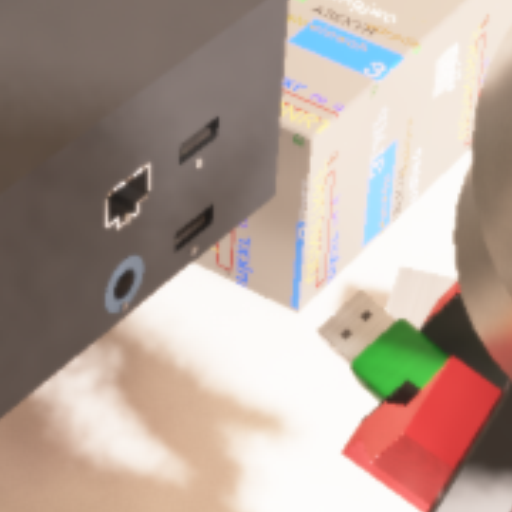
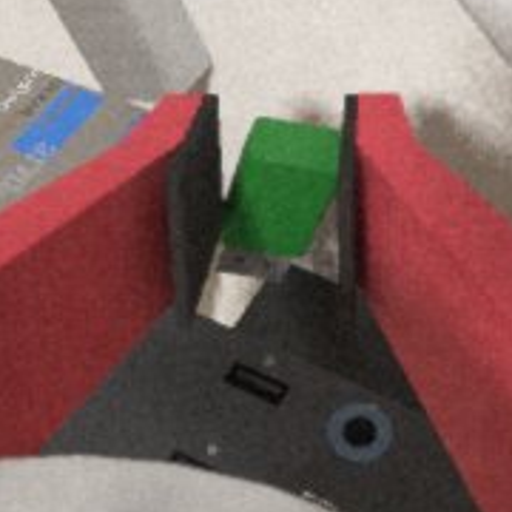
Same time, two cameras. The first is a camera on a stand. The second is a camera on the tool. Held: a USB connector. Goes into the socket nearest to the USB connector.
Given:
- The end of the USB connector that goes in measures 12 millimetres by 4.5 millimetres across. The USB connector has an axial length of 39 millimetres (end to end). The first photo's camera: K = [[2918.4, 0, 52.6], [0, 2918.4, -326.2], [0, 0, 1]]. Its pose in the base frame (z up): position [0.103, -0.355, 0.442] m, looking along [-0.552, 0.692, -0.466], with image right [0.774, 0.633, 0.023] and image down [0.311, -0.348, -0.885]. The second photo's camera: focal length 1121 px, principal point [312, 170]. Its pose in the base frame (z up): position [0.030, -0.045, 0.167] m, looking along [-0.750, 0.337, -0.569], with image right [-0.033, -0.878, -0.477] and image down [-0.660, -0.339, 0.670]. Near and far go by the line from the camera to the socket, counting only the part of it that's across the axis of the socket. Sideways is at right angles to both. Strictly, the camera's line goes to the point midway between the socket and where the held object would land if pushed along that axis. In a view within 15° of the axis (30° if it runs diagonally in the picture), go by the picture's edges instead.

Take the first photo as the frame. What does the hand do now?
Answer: Tilt the USB connector's back end 12° up in the image and 14° away from the camera, pivoting on its leading end. Roll it 26° clockwise, as seen from its back end. Move the USB connector 1.7 mm up in the image and 1.6 mm toward the camera. Then push it straight in.
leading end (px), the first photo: [341, 315]
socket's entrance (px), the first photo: [194, 228]
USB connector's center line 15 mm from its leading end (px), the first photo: [390, 359]
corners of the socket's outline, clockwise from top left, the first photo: [175, 233], [213, 202], [212, 223], [174, 254]
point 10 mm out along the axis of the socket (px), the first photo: [234, 249]
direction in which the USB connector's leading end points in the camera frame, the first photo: [-0.54, -0.39, 0.75]
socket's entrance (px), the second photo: [256, 383]
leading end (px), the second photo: [248, 265]
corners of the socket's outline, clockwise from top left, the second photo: [235, 360], [291, 386], [277, 407], [221, 380]
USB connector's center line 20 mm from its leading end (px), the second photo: [272, 209]
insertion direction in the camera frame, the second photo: [0.03, 0.66, 0.75]
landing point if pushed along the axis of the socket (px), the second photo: [262, 373]
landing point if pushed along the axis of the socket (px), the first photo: [193, 237]
